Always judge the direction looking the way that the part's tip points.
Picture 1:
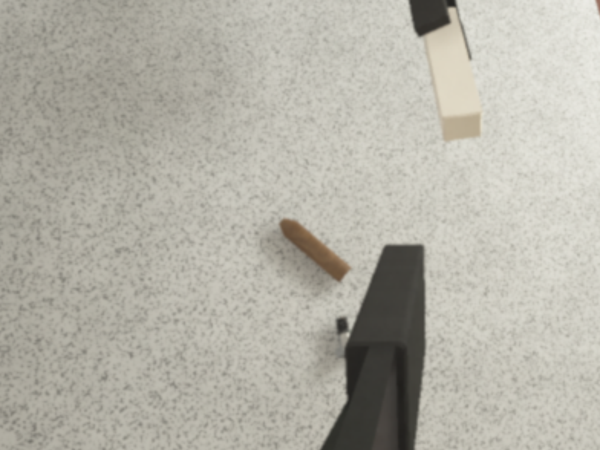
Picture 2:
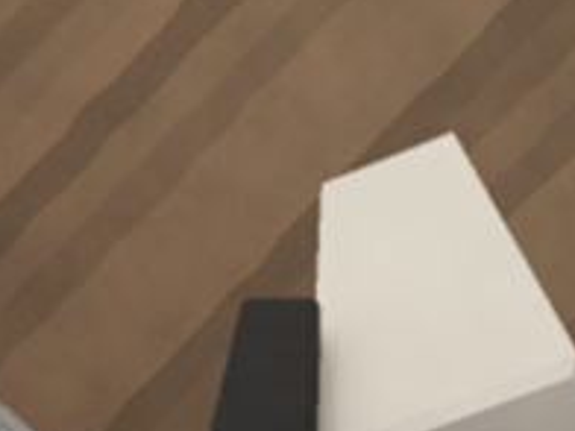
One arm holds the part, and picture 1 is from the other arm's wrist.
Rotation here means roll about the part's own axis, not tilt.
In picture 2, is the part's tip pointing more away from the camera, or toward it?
Away
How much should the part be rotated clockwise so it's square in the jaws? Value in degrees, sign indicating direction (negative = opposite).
22
